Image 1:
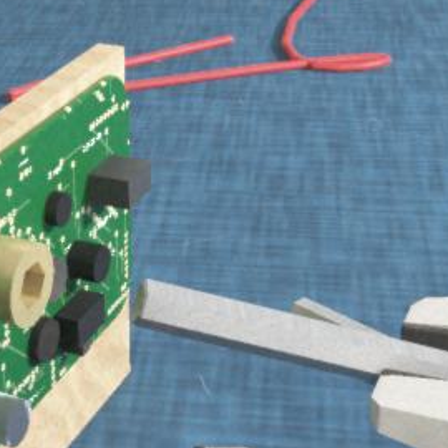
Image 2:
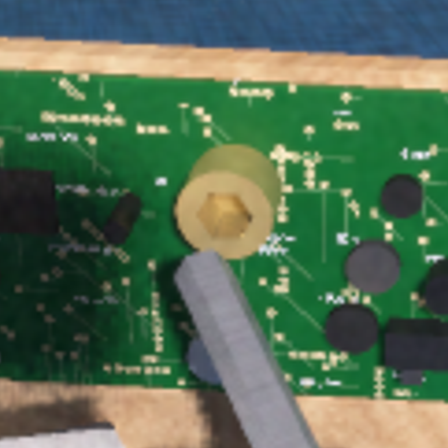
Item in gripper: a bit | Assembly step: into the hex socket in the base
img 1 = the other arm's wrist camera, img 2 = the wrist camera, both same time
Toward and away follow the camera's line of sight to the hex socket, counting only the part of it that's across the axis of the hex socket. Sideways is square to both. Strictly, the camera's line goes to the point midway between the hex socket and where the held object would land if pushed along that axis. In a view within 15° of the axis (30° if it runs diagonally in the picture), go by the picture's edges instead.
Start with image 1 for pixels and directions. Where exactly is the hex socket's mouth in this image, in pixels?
(32, 285)
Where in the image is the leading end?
(137, 301)
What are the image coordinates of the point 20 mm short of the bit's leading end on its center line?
(276, 334)
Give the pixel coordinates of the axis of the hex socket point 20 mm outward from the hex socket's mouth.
(161, 315)
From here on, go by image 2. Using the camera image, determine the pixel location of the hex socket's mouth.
(224, 216)
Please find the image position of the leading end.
(200, 266)
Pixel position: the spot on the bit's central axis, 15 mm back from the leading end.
(243, 359)
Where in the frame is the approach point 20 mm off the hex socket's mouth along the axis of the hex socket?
(195, 290)
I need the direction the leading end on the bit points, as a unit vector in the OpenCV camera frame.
[-0.43, -0.72, 0.54]
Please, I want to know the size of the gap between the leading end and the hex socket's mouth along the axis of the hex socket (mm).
16.5
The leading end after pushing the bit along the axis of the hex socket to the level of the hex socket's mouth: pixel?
(224, 207)
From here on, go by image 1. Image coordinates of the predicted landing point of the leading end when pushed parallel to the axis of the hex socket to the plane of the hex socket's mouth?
(31, 278)
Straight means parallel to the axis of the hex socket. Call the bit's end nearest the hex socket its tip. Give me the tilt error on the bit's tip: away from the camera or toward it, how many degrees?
Toward the camera, 35°
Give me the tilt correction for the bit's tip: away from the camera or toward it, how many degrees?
Away from the camera, 35°
